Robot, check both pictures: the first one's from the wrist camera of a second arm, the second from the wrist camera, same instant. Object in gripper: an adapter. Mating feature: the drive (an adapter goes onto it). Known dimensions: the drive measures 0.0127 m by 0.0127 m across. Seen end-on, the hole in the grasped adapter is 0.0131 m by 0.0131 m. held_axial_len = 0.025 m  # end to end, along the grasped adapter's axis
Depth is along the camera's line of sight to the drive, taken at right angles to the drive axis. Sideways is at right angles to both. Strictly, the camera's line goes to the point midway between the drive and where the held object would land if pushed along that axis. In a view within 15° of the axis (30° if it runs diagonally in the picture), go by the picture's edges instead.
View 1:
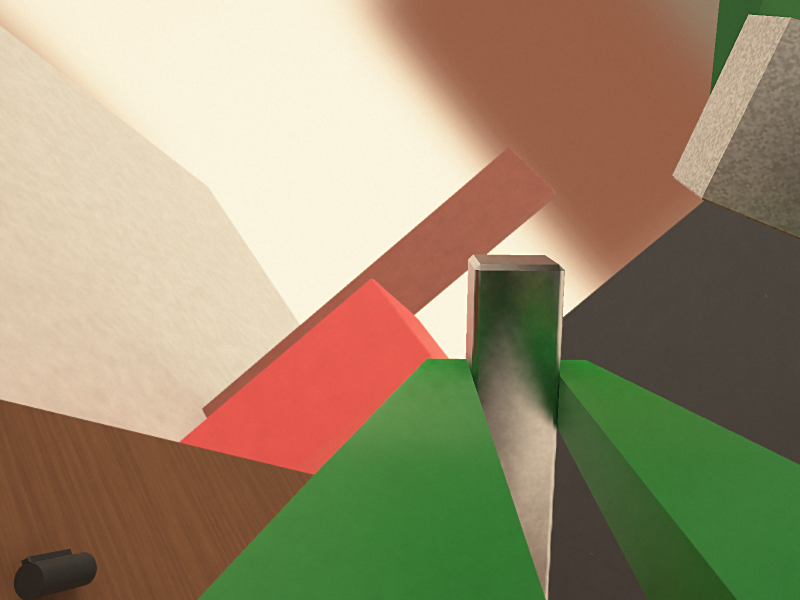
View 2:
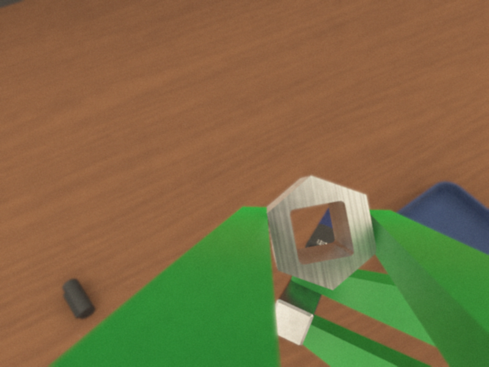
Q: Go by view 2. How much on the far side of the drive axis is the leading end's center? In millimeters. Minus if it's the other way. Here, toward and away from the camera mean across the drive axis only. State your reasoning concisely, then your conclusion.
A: View 2: leading end at (308,224), drive at (289,323)
View 1: leading end at (756,211), drive at (514,259)
Let g be the gap along the axis, d the offset away from view 2's camera, and s the offset to the right in view 2
s ≈ -9.1 mm
In view 2 it looks -27.5 mm out along the axis: 0.53 g + 0.85 d + 0.05 s = -27.5
In view 1 it looks 8.2 mm out along the axis: 0.99 g - 0.12 s = 8.2
Solving: g = 7.2 mm, d = -36.3 mm
Answer: -36.3
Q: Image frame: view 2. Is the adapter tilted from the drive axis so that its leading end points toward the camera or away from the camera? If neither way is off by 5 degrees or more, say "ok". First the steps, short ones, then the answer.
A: Leading end at (308,224)
20 mm back along its center line: (318,230)
If it were straight, that would be at (293,246)
The difference has a component of 24.2 px toward the camera
At about 3.77 px/mm, that's 24.2 / 3.77 = 6.4 mm
Its tail end leans asin(6.4 / 20) = 19° that way, so its leading end points away from the camera
Answer: away
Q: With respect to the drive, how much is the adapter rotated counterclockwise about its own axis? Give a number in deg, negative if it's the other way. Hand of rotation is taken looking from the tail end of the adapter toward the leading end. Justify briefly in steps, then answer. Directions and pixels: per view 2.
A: Across its leading end, its midline runs from (300,180) to (317,267)
Matched to the drive, that would run from (323,182) to (294,265)
So it's rolled about 31° counterclockwise
Answer: 31
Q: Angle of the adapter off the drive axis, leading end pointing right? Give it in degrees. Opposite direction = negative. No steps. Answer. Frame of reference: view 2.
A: -10
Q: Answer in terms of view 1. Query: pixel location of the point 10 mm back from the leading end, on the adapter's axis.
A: (790,148)
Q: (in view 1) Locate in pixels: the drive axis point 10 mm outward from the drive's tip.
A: (516,190)
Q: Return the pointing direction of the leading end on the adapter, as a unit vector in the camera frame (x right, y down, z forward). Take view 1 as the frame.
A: [-0.30, 0.88, 0.38]
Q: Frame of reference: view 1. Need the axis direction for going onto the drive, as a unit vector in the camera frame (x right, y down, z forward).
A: [-0.01, 0.98, 0.18]
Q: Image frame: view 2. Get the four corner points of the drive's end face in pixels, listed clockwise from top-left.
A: (278,302), (310,317), (299,345), (268,330)
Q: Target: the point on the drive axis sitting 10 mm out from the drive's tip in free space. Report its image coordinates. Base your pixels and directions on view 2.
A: (281,339)
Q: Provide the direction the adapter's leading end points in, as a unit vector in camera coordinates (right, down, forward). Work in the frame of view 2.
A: [0.03, 0.02, 1.00]
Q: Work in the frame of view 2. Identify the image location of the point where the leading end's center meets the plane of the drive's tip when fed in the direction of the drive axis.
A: (313,217)
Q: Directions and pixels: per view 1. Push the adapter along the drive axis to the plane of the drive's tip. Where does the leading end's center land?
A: (752,257)
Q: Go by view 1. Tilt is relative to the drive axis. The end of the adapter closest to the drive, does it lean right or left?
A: It leans left.
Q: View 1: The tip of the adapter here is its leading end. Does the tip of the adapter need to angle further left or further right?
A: Further right
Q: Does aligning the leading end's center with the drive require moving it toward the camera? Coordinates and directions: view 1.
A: yes
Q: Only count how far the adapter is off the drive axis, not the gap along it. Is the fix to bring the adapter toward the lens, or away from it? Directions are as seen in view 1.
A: Toward the lens, 15.5 mm.
